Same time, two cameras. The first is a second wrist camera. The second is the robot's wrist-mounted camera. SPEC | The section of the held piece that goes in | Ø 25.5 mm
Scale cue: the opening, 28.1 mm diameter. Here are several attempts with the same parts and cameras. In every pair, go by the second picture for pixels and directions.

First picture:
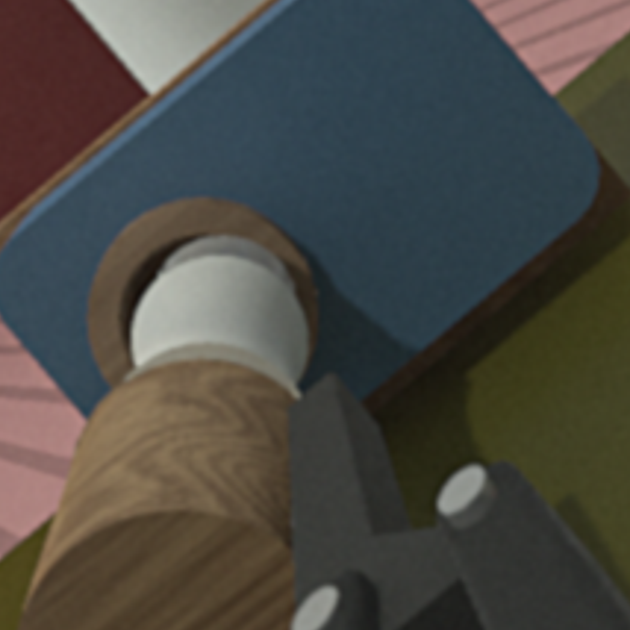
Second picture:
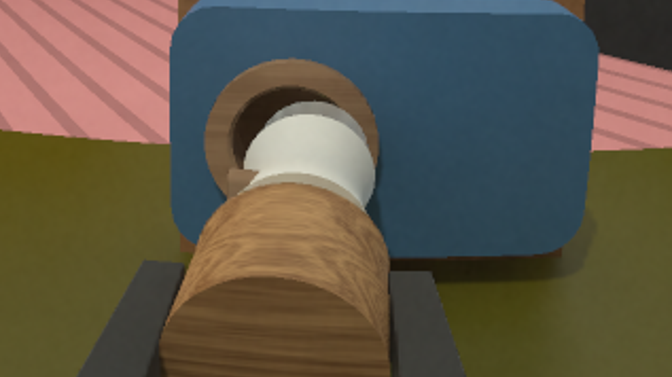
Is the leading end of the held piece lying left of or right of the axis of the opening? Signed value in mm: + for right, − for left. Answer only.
5
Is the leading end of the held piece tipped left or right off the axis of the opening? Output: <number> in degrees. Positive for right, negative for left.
2
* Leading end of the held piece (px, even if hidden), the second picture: (313, 150)
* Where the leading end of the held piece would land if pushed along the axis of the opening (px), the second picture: (313, 146)

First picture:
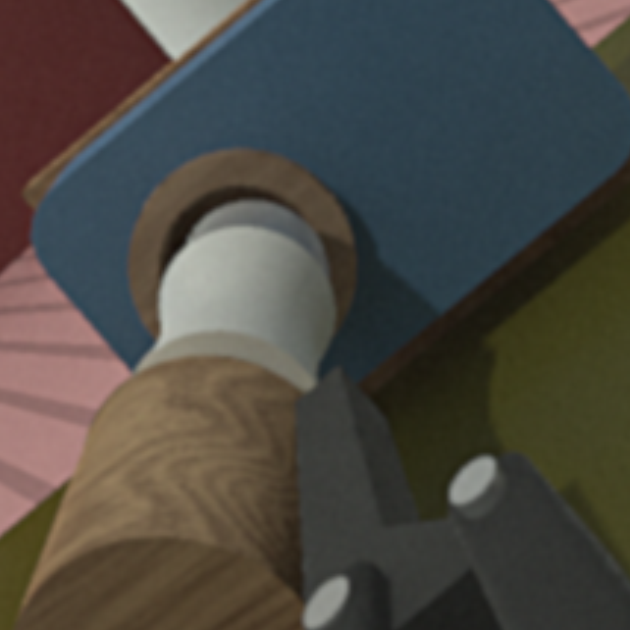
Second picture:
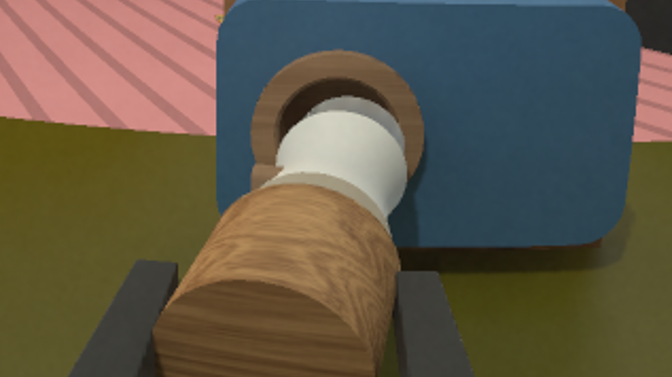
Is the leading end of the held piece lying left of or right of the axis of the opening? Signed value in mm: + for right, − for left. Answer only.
3
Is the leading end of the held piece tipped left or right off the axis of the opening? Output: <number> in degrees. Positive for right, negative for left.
8
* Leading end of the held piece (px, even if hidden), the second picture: (350, 145)
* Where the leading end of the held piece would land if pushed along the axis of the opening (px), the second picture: (351, 137)

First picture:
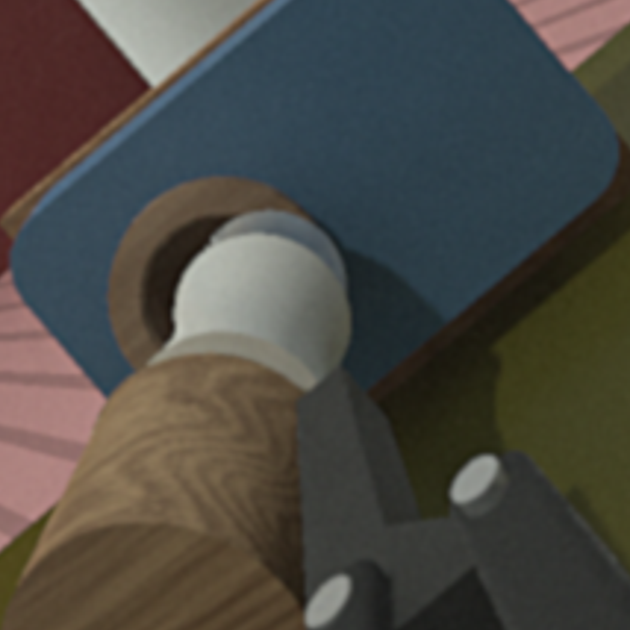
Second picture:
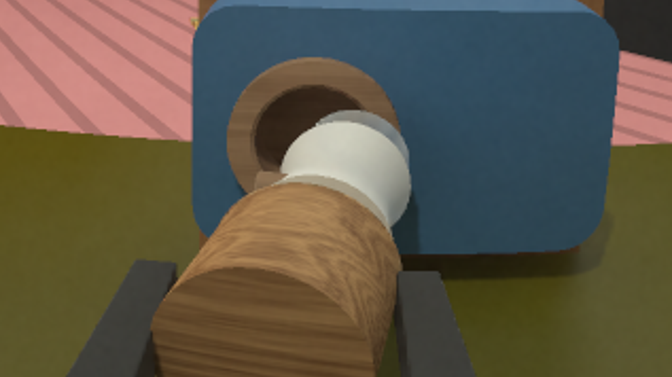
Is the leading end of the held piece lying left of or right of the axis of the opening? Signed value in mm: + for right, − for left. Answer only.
10
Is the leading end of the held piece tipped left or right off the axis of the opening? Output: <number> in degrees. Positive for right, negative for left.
10
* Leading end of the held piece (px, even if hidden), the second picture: (355, 159)
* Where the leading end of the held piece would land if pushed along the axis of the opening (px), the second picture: (355, 154)

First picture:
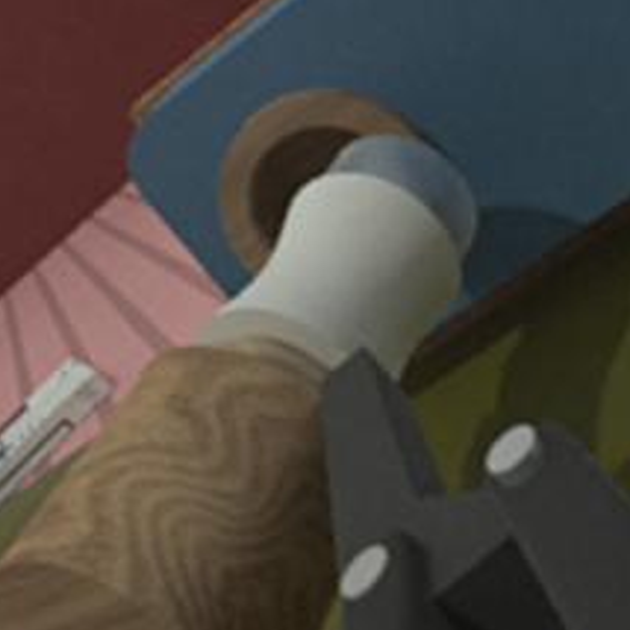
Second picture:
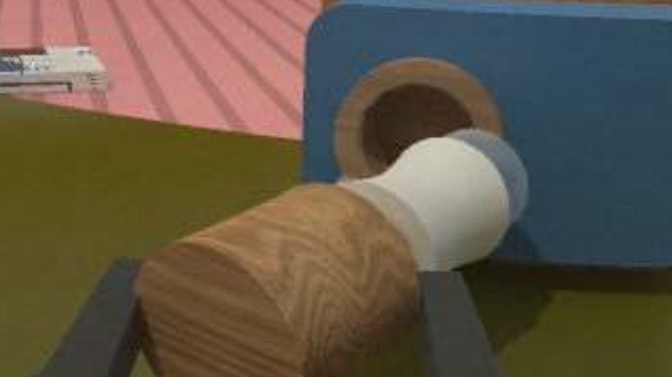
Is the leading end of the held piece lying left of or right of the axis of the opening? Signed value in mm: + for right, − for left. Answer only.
16
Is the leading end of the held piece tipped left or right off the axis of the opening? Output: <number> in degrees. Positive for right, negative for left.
20
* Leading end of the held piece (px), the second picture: (477, 181)
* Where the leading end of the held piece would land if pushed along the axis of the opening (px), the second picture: (482, 162)

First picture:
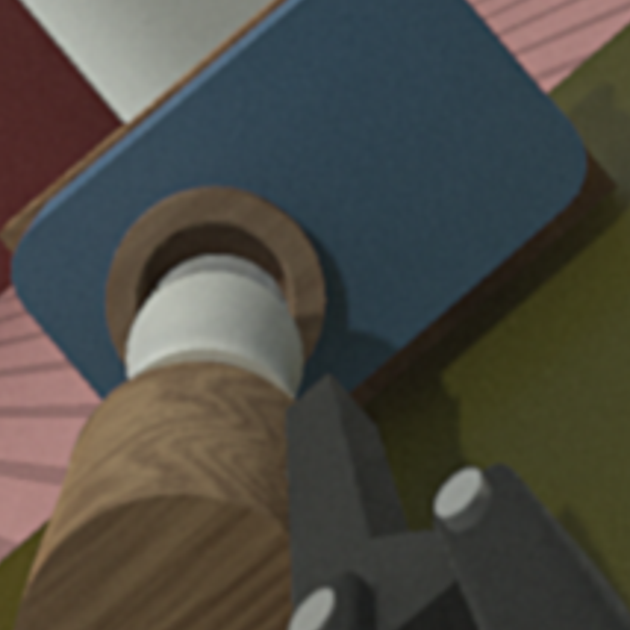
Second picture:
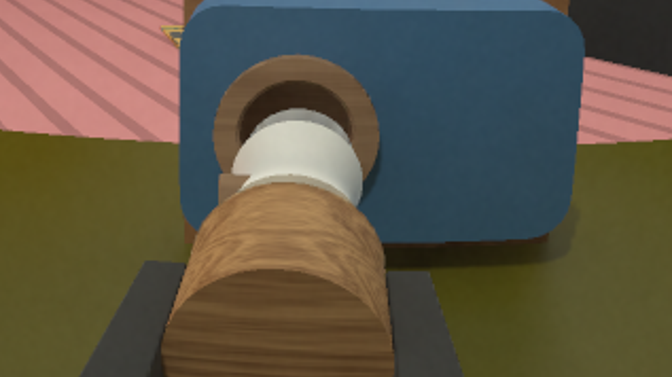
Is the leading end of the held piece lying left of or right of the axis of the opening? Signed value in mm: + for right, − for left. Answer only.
1
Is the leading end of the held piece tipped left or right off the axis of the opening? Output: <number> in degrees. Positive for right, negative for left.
3
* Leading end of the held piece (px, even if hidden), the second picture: (299, 158)
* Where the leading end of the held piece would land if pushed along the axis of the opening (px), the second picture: (298, 139)
